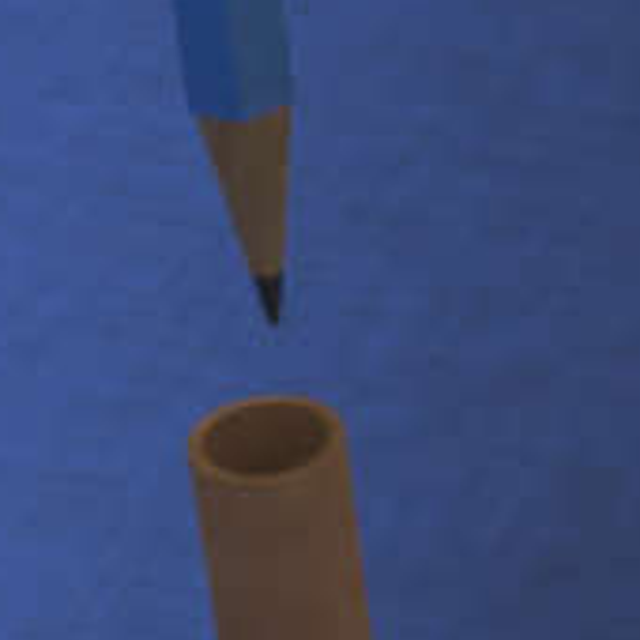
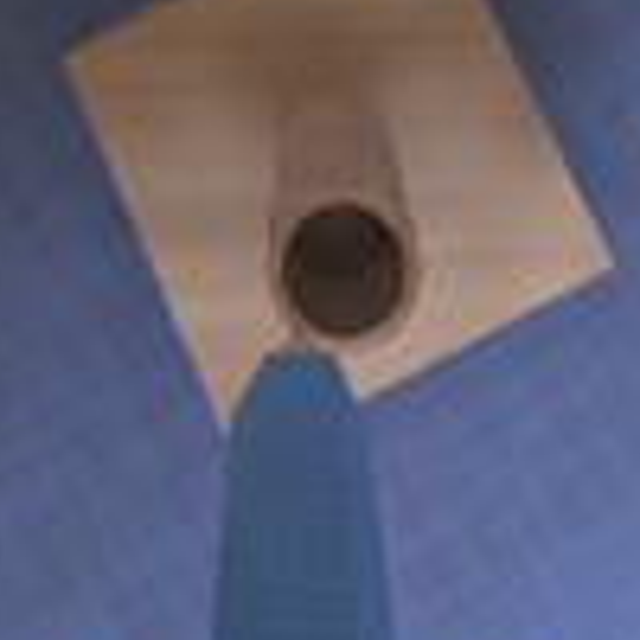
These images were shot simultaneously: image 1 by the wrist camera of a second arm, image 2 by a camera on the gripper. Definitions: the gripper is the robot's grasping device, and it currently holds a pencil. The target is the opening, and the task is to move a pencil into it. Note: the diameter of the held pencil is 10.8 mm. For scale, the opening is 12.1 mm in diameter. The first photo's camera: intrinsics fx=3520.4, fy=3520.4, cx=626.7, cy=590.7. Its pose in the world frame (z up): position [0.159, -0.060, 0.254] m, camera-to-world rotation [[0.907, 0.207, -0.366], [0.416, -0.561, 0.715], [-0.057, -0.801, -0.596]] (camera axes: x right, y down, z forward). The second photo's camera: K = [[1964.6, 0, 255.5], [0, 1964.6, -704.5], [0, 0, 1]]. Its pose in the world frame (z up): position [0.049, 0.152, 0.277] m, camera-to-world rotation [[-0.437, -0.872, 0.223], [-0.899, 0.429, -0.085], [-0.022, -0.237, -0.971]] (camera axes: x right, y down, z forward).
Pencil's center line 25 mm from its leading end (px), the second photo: (298, 420)
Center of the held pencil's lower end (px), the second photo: (296, 333)
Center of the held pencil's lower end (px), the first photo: (274, 323)
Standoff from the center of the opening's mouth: 9.2 mm
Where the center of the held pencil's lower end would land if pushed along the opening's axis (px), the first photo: (285, 405)
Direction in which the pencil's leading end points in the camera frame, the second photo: [0.01, 0.24, 0.97]
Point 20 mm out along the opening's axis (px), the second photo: (349, 327)
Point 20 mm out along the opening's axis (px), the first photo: (239, 254)
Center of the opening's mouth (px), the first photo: (265, 438)

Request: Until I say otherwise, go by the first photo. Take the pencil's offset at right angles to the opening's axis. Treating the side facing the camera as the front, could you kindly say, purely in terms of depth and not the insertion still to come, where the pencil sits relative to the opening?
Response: Behind it
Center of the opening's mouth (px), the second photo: (344, 270)

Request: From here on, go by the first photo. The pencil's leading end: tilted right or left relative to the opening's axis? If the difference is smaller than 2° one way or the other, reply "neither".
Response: neither
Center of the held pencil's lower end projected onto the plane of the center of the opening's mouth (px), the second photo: (297, 307)

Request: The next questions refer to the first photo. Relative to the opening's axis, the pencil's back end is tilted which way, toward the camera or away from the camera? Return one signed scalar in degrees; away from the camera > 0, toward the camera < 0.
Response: 0

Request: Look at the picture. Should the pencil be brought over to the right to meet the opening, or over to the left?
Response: left

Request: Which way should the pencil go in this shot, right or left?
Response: It should go left.
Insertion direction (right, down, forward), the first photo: [0.06, 0.80, 0.60]

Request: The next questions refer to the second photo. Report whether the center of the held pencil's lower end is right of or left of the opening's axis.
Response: Left
